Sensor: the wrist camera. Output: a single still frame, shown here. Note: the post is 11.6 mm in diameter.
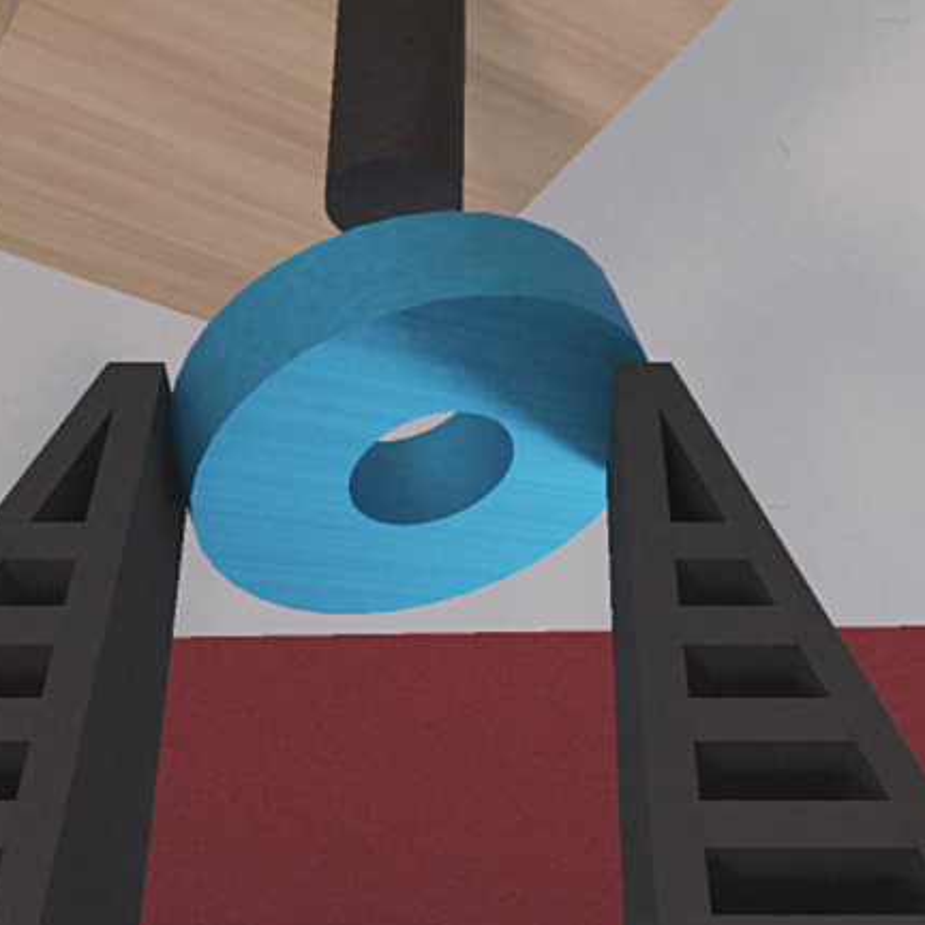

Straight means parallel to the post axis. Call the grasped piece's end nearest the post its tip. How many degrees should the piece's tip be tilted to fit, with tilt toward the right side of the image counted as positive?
17°
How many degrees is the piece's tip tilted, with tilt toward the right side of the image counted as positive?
-17°
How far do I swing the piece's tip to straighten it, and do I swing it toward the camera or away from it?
8°, toward the camera
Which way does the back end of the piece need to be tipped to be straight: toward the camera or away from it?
The back end needs to be tipped away from the camera.
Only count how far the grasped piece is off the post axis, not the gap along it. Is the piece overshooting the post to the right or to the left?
right
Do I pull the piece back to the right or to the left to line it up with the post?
left
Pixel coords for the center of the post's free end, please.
[393, 205]
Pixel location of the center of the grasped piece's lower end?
[401, 386]
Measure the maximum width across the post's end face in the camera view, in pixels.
139 px
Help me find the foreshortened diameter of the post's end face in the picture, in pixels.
90 px
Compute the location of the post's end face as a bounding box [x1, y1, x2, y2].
[324, 158, 463, 249]
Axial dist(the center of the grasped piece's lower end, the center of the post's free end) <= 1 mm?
No
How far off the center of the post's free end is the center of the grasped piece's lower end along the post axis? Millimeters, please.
17.9 mm
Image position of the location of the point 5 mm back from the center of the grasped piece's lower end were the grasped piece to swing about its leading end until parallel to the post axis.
[399, 441]
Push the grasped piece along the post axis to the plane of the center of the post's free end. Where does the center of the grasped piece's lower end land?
[407, 206]
